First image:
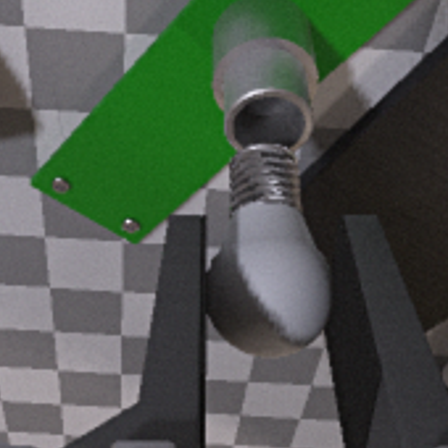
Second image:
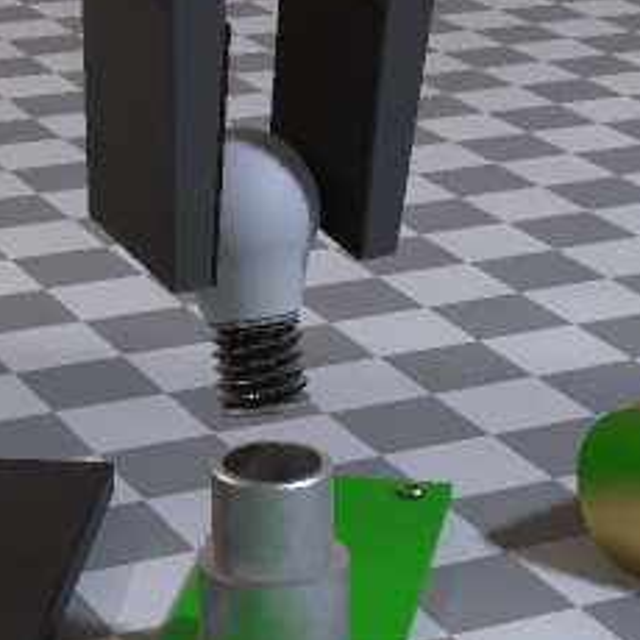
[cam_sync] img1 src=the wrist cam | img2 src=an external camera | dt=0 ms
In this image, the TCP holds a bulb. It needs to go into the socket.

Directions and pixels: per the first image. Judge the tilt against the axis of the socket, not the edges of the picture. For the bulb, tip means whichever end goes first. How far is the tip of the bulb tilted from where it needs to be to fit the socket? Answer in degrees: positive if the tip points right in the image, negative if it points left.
+2°
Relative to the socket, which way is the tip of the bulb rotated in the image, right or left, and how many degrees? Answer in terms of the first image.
Right, 2 degrees
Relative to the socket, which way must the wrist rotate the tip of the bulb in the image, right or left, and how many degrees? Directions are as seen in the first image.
Left, 2 degrees
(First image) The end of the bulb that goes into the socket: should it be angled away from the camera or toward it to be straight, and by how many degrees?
Away from the camera, 15°
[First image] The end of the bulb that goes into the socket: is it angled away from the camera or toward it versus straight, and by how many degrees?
Toward the camera, 15°
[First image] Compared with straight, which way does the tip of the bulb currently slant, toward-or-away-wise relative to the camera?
Toward the camera
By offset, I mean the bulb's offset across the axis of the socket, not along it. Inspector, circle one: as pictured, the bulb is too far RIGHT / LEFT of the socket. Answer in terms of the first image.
Left
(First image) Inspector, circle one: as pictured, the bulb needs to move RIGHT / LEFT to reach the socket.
Right
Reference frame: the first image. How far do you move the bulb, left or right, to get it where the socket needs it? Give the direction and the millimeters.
1.4 mm right
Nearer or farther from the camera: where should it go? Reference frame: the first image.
nearer
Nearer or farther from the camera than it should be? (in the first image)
farther
